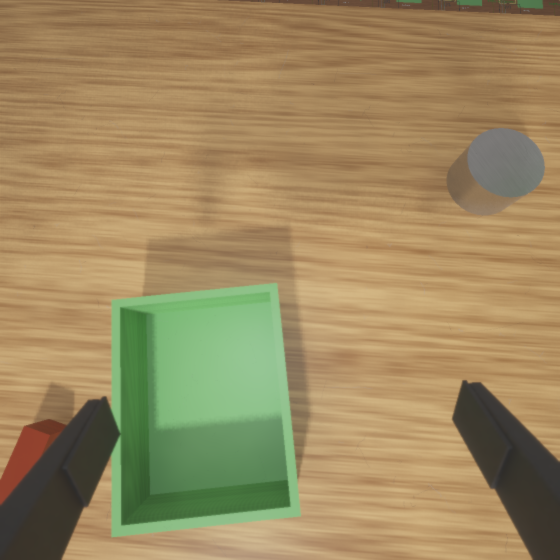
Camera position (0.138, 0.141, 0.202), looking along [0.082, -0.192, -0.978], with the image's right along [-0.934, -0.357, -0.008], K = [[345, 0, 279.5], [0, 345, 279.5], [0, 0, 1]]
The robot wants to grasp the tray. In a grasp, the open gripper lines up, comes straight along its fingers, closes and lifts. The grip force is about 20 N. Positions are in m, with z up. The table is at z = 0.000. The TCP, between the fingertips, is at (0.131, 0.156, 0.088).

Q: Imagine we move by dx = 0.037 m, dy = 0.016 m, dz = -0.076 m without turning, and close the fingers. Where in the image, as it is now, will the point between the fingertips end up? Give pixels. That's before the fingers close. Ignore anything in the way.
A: (208, 388)

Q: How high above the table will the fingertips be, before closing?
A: 0.012 m

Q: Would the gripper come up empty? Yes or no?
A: No

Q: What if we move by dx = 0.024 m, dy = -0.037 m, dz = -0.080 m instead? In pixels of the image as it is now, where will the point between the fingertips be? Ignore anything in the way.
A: (268, 305)

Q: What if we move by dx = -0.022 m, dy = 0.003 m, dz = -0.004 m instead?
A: (348, 441)

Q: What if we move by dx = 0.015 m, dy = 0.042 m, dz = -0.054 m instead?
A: (219, 467)

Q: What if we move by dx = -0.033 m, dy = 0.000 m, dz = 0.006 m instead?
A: (391, 453)

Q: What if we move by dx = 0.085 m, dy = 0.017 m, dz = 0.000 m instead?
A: (20, 358)

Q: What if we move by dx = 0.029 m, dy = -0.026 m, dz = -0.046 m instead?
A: (246, 314)

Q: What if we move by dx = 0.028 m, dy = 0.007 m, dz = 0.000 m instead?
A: (194, 397)

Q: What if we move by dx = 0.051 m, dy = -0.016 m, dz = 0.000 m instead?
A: (159, 301)
